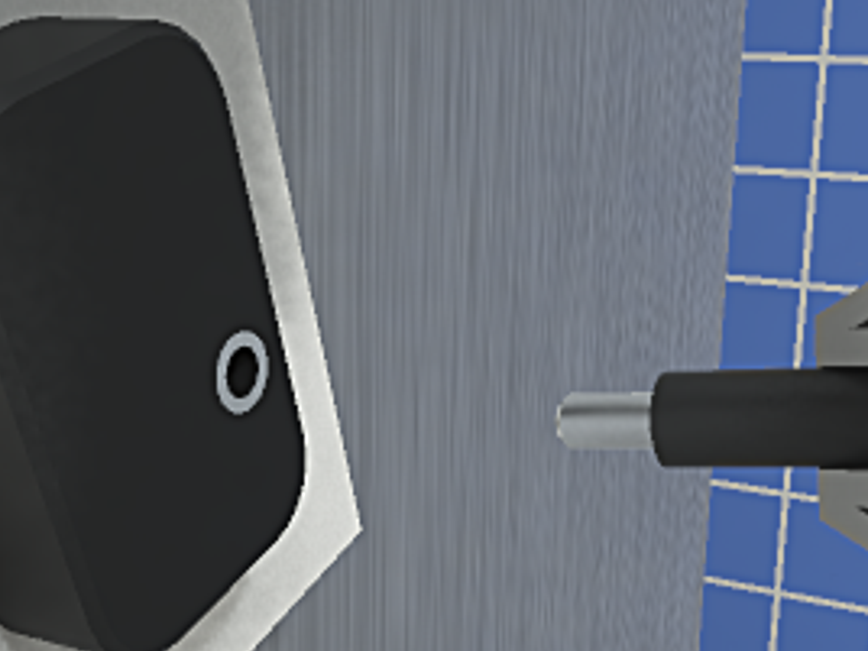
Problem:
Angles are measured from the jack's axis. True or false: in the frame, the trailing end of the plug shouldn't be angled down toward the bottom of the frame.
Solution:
False
